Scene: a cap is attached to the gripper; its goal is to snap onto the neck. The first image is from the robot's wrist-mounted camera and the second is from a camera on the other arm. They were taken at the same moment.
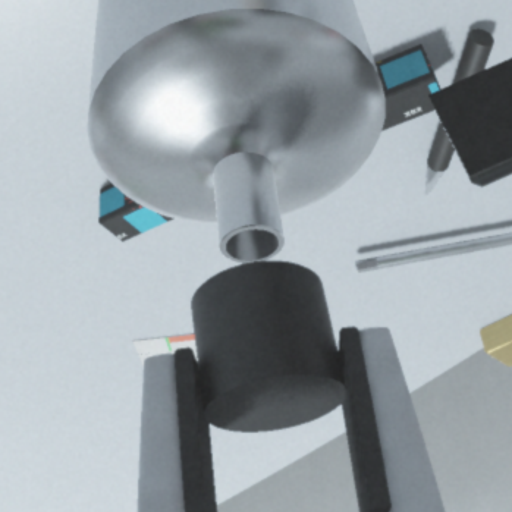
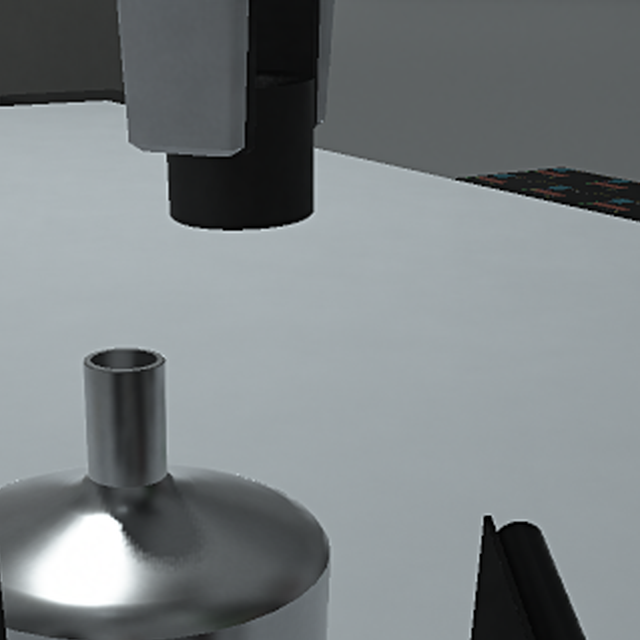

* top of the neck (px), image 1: (252, 245)
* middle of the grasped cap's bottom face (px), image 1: (256, 296)
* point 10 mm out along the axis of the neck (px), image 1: (258, 297)
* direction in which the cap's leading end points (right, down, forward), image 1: [-0.16, -0.87, 0.48]
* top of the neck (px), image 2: (124, 359)
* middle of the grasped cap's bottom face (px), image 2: (242, 214)
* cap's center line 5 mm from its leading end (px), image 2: (240, 171)
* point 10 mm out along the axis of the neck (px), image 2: (121, 283)
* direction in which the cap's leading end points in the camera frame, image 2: [0.03, 0.89, 0.45]
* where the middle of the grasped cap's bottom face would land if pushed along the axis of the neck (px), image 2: (240, 374)
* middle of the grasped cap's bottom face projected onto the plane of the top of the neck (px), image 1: (242, 180)
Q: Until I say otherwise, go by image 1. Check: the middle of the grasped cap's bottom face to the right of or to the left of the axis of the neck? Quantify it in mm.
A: left, 0.2 mm
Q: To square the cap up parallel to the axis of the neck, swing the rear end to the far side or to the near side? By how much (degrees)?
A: near side, 1°
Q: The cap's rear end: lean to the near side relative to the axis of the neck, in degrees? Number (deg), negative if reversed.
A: -1
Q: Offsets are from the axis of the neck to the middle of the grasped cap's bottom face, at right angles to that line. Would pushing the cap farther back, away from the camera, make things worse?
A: No
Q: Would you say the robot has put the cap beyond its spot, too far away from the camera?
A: No
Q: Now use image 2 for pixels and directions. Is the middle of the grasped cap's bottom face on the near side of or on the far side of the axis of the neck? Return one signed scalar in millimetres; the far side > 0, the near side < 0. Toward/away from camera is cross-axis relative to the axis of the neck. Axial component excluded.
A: -7.0
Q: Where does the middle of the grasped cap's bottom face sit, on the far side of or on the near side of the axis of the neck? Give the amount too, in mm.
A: near side, 7.0 mm
